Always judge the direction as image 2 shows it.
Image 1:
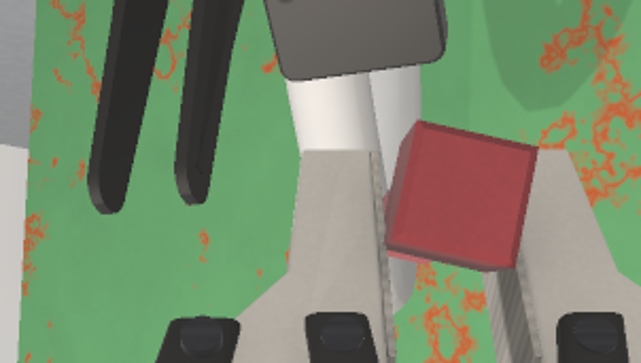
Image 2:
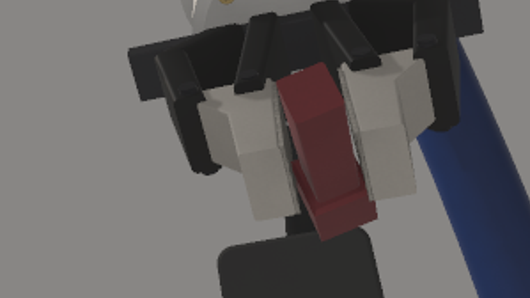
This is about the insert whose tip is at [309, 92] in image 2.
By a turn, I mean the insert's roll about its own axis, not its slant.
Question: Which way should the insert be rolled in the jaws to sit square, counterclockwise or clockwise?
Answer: clockwise

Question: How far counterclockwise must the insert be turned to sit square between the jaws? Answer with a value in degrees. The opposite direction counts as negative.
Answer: -13

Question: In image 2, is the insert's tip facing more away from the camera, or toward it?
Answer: toward
